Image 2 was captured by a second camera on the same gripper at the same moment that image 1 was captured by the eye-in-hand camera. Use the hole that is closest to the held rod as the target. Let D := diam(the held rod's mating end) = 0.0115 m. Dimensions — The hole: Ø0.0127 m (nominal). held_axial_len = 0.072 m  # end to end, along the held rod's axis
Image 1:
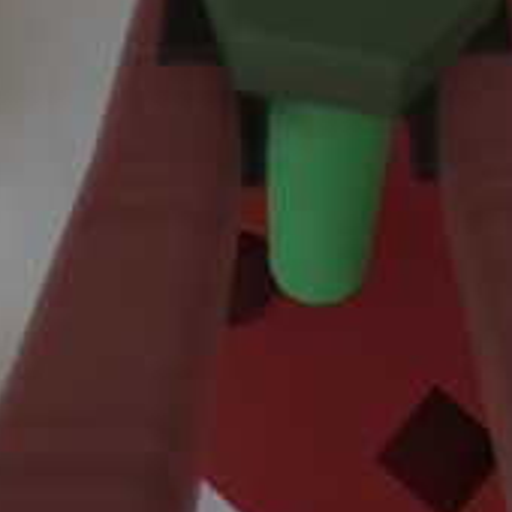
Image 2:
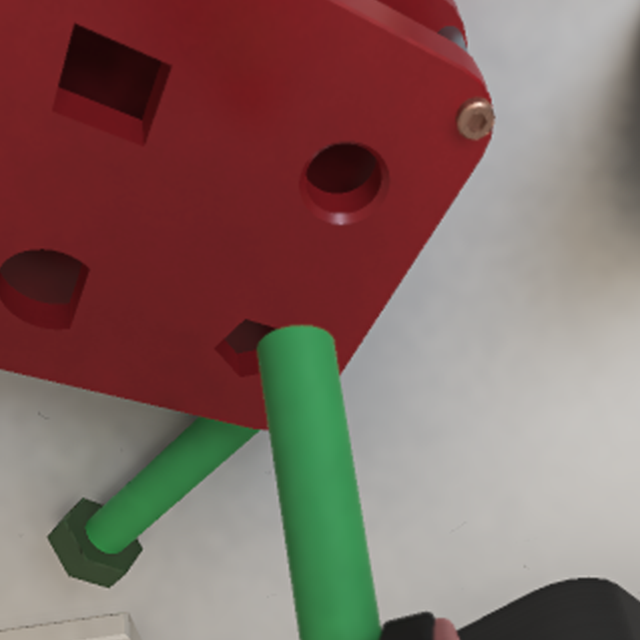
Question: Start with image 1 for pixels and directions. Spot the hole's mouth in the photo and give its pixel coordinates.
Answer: [234, 272]
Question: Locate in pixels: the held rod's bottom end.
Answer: [318, 256]
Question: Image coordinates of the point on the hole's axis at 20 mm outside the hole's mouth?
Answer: [220, 266]
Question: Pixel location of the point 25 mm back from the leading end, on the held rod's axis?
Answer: [324, 176]
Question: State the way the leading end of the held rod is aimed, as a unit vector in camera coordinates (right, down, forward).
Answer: [0.02, 0.43, 0.90]
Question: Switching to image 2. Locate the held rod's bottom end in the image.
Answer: [295, 346]
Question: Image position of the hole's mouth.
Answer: [344, 184]
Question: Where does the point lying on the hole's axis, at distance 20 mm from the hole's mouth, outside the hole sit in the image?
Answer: [364, 268]
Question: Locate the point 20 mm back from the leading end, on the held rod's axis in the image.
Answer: [315, 471]
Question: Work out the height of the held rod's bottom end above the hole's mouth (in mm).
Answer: 31.3 mm
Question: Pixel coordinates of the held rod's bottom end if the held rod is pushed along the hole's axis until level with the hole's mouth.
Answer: [271, 208]
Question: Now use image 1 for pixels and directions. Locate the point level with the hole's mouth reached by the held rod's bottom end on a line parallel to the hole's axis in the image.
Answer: [325, 268]
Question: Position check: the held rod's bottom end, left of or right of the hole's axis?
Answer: right
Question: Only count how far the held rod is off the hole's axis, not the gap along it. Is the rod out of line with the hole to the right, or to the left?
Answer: right
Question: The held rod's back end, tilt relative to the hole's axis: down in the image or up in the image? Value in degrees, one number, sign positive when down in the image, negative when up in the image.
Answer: -16
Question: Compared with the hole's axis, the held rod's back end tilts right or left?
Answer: right
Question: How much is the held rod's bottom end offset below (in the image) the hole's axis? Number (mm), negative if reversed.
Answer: -0.6
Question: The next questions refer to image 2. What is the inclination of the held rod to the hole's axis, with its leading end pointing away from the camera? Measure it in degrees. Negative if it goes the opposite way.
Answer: -16
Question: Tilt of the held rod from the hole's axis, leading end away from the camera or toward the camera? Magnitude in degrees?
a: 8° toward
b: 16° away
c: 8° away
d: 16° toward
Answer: d
